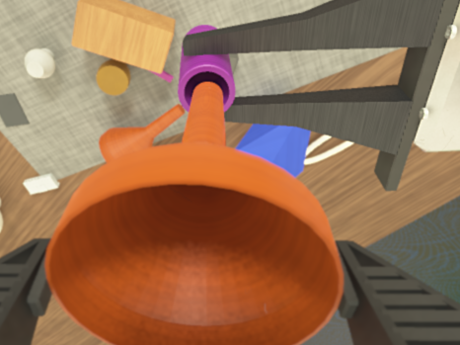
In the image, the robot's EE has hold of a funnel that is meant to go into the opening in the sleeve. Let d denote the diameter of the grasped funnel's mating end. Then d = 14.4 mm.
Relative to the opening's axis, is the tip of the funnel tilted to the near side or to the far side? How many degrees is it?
0°
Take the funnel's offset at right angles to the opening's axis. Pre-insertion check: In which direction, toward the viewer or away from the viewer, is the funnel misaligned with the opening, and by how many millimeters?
Toward the viewer, 1.7 mm
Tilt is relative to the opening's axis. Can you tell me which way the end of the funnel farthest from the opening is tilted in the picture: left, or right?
Left
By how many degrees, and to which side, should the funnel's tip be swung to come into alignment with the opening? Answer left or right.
3 degrees, left
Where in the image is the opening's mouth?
(206, 93)
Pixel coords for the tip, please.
(207, 96)
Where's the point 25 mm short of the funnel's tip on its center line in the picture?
(205, 129)
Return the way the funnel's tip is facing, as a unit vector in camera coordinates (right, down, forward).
[0.06, -0.59, 0.80]
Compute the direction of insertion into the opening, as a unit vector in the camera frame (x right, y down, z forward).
[0.00, -0.60, 0.80]
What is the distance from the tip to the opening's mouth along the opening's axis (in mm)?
6.1
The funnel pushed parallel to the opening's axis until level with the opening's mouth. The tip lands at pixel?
(207, 89)
